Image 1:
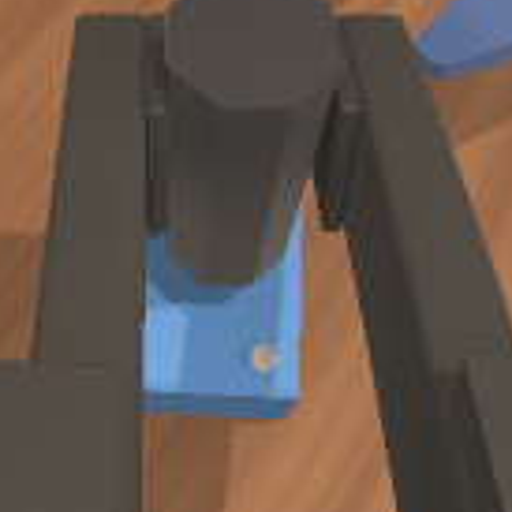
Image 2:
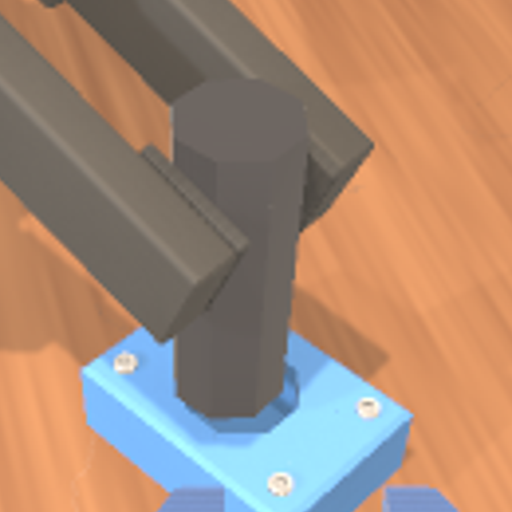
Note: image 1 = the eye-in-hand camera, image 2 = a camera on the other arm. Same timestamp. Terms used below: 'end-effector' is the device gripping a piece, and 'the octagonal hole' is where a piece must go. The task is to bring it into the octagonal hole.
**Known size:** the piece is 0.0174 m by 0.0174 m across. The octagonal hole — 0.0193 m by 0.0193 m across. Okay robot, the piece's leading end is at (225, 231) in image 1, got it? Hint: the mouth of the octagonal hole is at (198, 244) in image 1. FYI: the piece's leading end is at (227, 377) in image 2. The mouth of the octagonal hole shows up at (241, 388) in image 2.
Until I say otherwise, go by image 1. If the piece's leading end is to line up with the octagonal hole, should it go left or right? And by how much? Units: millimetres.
Left, 4 mm
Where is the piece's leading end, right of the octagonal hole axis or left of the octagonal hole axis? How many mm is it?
Right, 4 mm
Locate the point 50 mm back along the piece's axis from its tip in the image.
(252, 38)
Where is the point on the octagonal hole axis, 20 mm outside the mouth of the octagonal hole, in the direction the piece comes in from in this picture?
(205, 188)
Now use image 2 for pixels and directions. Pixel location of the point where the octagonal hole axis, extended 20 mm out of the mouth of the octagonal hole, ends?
(245, 305)
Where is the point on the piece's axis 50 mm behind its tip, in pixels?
(238, 121)
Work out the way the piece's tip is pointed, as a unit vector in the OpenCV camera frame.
[-0.03, 0.64, 0.77]
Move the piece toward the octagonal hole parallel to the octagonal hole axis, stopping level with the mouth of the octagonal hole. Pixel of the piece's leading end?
(226, 400)
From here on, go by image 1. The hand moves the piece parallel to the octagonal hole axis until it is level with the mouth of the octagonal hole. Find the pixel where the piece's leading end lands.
(222, 246)
